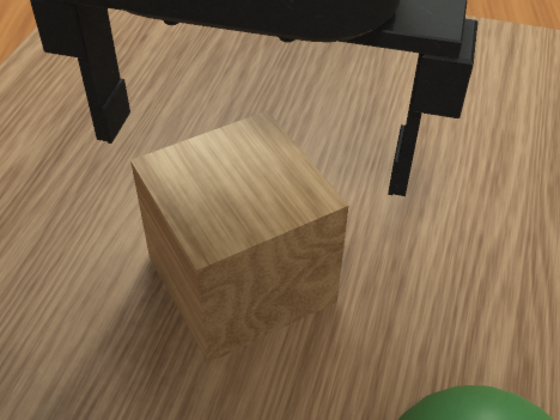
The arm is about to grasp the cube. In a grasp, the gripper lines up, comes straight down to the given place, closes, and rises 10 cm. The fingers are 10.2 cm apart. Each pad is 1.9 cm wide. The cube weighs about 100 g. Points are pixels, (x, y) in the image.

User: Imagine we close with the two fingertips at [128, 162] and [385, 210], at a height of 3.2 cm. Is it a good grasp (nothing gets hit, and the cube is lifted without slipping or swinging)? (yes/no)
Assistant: no
